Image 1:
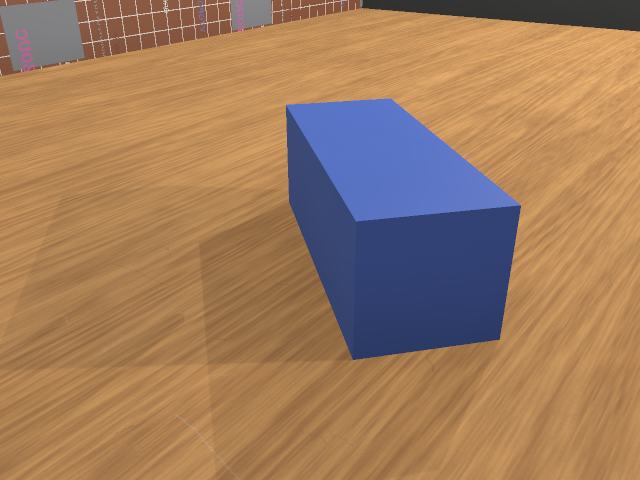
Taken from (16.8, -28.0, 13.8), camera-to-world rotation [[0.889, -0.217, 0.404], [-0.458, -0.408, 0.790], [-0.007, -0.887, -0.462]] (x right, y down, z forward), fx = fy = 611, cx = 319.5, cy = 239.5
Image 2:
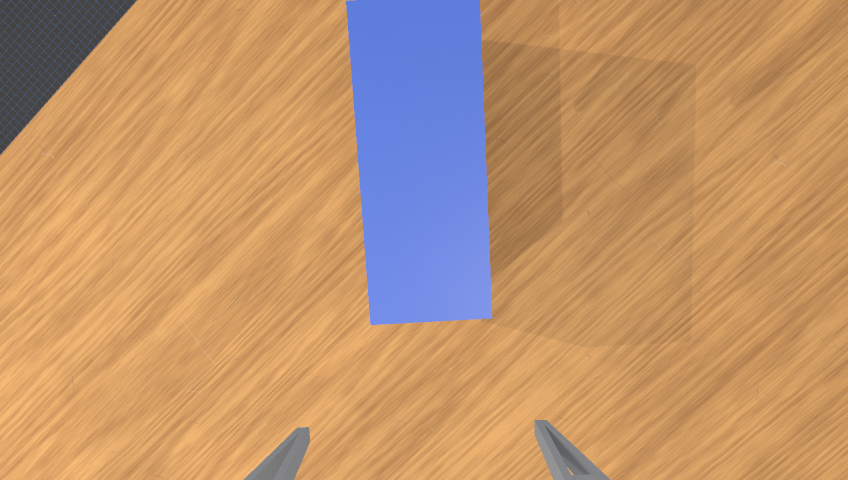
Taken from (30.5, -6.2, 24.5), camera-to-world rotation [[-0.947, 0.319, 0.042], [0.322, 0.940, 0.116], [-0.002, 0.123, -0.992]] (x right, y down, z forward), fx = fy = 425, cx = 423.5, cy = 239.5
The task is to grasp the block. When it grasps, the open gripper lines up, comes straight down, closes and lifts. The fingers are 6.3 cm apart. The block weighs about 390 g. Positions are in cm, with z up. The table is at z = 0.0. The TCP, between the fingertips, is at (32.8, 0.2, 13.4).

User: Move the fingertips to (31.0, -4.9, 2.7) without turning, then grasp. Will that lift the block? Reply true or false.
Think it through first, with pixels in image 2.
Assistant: Open fingertips: (361, 215) and (484, 211)
Their height above the table: 2.7 cm
Way in: clear.
The fingers overlap it by 2.7 cm from their tips.
Width at the pads: 5.5 cm
Once gripped, the pads press on it head-on.
Weight: about 390 g
Center of mass: (422, 169), 2.2 cm horizontally from the middle of where it's gripped
The pads can hold that.
Answer: true
